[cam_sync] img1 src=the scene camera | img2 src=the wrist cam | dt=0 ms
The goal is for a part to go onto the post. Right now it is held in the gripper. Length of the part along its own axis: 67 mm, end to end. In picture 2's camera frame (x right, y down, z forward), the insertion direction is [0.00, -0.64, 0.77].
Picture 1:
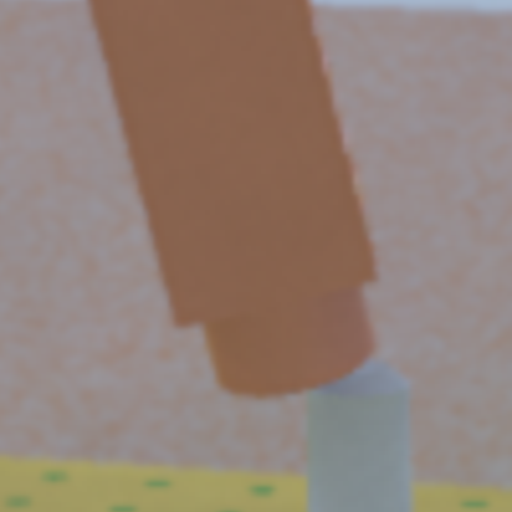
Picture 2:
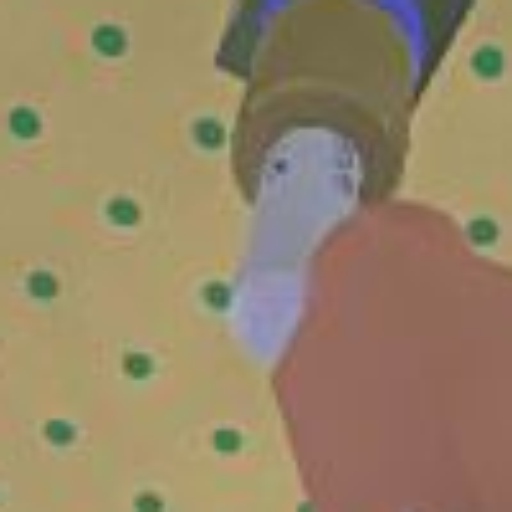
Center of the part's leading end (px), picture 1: (297, 363)
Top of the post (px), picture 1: (357, 366)
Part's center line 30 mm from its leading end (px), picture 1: (212, 42)
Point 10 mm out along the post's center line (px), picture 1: (355, 254)
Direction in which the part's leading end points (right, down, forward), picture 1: [0.25, 0.94, 0.23]
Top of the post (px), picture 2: (280, 328)
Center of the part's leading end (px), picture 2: (392, 281)
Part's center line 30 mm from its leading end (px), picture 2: (478, 481)
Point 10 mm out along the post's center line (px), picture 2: (266, 392)
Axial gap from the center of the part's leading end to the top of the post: 2.6 mm
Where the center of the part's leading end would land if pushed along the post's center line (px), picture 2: (394, 265)
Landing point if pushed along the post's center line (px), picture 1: (297, 392)
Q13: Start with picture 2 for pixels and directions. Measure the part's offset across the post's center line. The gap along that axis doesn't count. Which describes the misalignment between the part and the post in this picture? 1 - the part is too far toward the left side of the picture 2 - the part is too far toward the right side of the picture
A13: 2
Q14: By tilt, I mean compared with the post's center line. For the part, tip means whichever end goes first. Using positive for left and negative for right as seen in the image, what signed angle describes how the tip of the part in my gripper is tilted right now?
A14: 15°
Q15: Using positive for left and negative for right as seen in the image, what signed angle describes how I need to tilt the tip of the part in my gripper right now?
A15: -15°
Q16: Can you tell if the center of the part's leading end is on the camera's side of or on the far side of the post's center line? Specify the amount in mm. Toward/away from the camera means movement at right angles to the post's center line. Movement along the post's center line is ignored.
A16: Camera's side, 7.9 mm
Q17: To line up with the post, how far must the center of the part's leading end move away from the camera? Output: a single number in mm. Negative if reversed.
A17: 7.9
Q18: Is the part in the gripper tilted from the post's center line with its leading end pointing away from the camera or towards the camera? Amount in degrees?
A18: Away, 4 degrees
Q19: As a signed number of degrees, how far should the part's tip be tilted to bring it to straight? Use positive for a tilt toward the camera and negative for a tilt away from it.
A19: +4°
